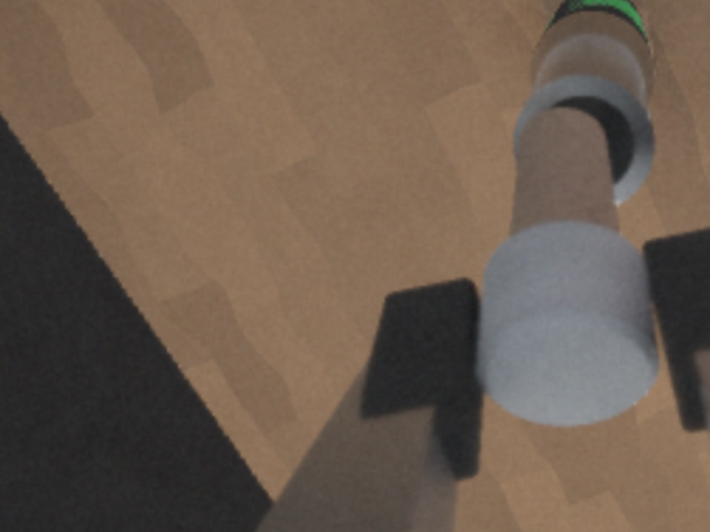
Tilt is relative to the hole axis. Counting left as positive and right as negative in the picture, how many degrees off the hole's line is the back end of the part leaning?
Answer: -7°

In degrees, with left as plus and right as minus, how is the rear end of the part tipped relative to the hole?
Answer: -7°

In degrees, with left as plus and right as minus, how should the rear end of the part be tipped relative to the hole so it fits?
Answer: +7°

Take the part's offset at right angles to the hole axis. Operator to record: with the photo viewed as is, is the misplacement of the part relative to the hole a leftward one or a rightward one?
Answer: Leftward

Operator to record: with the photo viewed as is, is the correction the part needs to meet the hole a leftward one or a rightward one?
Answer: Rightward

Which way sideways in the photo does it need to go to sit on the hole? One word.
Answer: right

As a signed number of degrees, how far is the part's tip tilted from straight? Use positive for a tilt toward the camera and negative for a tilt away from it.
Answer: +21°

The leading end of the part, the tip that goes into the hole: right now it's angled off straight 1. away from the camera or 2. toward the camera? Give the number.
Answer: 2
